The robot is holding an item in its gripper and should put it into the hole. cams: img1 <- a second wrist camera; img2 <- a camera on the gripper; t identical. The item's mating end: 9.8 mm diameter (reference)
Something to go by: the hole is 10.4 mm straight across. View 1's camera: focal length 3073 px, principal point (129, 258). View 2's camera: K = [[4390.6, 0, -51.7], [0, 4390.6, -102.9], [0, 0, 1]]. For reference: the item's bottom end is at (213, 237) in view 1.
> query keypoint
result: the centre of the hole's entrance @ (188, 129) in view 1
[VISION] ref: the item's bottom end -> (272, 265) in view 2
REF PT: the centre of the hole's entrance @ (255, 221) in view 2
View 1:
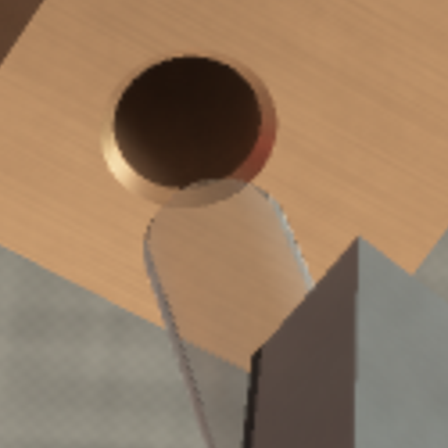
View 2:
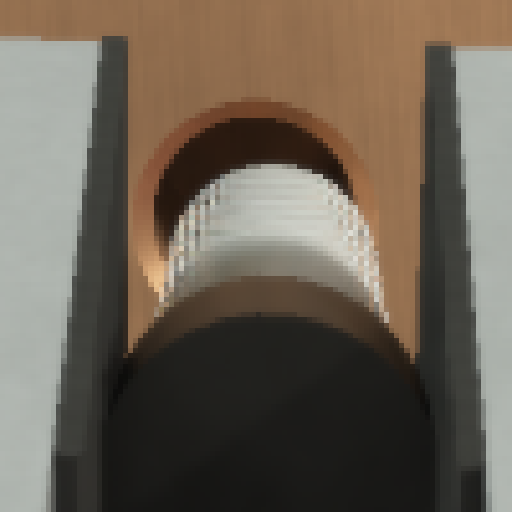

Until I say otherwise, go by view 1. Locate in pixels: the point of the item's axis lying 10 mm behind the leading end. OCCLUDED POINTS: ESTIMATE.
(243, 316)

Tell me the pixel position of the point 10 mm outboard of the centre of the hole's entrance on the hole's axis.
(204, 196)

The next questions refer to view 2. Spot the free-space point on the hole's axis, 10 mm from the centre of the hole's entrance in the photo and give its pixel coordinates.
(259, 261)

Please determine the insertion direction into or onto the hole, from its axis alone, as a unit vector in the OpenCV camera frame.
[0.05, -0.12, 0.99]

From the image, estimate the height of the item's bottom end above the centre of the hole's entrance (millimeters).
14.2 mm

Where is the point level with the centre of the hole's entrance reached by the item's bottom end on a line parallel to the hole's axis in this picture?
(265, 208)

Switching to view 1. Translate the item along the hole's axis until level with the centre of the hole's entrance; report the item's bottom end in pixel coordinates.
(191, 140)

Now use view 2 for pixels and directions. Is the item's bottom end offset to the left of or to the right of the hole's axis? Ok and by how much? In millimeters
right, 0.5 mm

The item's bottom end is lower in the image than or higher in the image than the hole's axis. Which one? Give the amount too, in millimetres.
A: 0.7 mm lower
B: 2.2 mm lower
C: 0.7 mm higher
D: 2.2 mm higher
C

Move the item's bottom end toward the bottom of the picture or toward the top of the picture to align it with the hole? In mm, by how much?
down, 0.7 mm

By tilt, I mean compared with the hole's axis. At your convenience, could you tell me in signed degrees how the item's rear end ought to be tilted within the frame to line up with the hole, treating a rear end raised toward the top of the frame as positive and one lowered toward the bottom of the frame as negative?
-4°

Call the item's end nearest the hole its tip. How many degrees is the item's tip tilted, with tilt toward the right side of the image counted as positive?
2°
